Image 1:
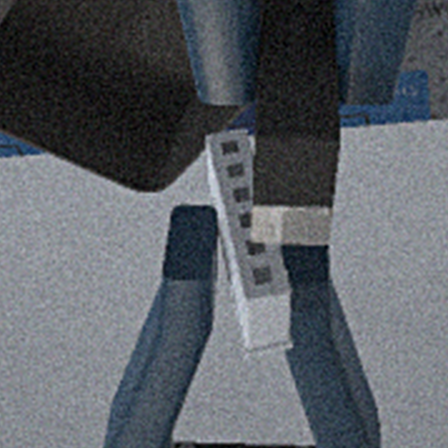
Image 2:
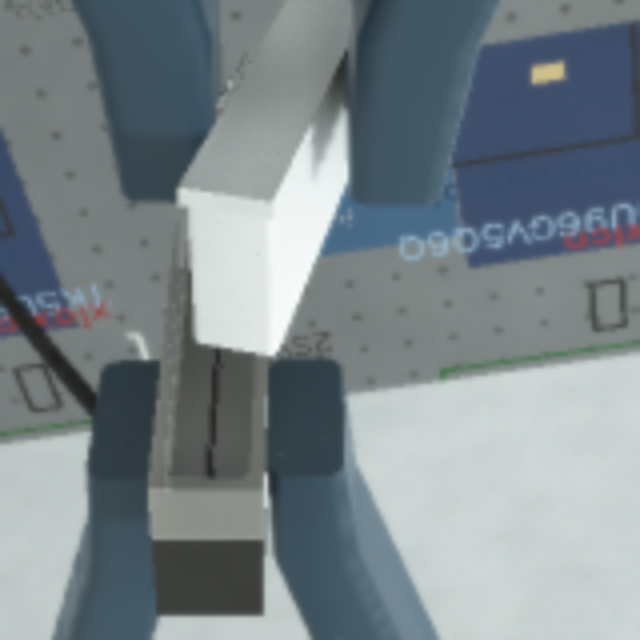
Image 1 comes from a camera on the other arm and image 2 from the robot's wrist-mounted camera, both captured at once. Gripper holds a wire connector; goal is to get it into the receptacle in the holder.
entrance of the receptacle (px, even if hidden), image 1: [291, 146]
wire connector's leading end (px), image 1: [245, 206]
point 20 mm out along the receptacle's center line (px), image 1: [286, 219]
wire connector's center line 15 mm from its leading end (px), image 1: [246, 250]
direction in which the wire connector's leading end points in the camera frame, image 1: [0.03, -0.72, -0.70]
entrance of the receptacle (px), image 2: [216, 338]
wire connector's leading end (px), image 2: [286, 233]
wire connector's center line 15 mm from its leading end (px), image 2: [285, 118]
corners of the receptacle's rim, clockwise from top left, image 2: [187, 223], [259, 224], [250, 477], [163, 476]
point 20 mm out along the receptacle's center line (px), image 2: [212, 210]
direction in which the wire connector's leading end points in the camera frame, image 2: [-0.01, 0.84, 0.55]
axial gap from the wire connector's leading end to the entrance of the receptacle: 16.9 mm
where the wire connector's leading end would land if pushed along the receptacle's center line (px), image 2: [284, 339]
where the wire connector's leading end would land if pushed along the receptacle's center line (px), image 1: [246, 144]
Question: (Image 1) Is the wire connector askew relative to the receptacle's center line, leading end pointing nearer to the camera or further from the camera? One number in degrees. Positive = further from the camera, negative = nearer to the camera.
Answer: -5
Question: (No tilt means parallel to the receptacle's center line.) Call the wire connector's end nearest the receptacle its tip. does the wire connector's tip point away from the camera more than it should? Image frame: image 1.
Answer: no
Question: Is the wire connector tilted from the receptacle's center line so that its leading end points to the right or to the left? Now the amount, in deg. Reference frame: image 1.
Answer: left, 1 degree
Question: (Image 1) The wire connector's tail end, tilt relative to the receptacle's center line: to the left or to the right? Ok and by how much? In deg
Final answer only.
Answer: right, 1 degree
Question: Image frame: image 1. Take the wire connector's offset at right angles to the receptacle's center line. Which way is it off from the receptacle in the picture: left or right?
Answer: Left
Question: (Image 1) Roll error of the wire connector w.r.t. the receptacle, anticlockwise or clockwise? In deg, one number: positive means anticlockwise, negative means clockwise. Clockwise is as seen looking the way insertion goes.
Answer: -15
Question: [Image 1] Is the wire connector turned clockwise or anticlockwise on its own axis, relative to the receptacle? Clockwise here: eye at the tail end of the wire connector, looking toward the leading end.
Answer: clockwise
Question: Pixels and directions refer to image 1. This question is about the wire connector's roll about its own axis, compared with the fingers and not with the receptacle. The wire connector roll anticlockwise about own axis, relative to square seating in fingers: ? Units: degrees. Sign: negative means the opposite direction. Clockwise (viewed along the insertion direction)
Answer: -15
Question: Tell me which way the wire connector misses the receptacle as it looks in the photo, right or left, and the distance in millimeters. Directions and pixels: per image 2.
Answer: Right, 8.1 millimeters
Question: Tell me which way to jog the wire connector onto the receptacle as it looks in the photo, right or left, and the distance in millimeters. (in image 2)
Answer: Left, 8.1 millimeters
